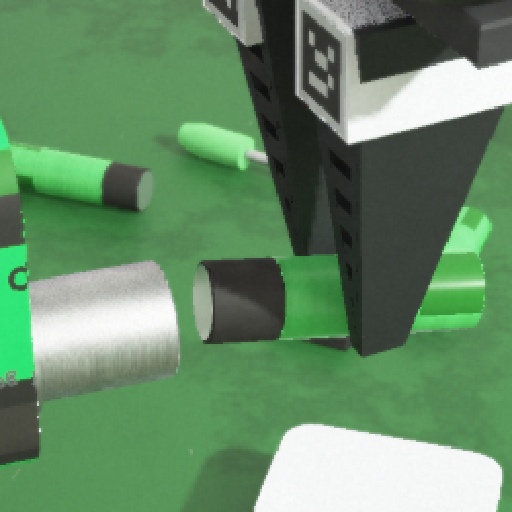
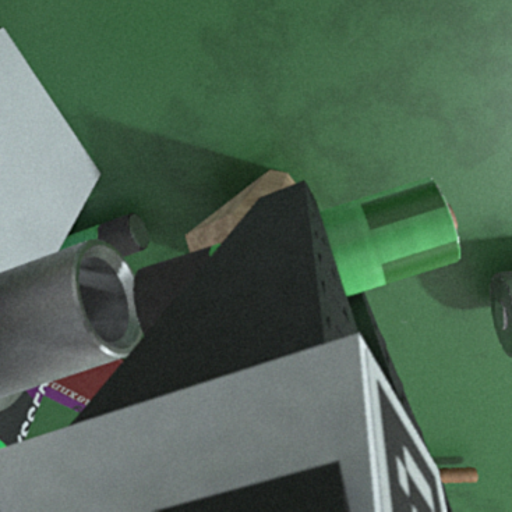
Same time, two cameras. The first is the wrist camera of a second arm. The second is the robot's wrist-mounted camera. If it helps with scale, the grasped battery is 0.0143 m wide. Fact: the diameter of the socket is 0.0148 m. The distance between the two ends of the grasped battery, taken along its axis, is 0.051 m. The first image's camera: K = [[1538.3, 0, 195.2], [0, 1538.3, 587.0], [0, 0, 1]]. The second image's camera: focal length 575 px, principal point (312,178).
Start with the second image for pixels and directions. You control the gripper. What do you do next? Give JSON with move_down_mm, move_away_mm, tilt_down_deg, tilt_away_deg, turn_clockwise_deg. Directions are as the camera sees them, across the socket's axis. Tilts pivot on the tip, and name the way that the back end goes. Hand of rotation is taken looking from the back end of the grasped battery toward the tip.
{"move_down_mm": -4.4, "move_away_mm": 1.4, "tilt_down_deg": -2, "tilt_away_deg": -7, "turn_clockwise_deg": 0}

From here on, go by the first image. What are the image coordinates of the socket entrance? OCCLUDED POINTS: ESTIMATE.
(162,319)

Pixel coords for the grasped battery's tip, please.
(202,302)

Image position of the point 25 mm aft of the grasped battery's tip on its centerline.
(339,295)

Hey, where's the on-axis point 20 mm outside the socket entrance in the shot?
(269,299)

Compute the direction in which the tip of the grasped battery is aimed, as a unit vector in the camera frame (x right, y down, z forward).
[-0.97, 0.09, -0.24]

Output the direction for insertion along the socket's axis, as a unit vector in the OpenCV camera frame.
[-0.94, 0.22, -0.25]

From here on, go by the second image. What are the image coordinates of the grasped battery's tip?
(150,310)

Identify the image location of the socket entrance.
(112,295)

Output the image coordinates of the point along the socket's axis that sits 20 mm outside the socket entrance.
(221,257)

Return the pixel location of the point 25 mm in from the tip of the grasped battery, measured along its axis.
(297,264)

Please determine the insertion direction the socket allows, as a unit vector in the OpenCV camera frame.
[-0.93, 0.34, 0.13]

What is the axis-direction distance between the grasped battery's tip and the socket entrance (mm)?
6.4

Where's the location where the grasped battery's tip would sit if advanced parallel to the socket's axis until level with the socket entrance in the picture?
(115,322)

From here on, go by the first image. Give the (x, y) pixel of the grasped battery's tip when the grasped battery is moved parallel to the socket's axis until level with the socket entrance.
(167,309)
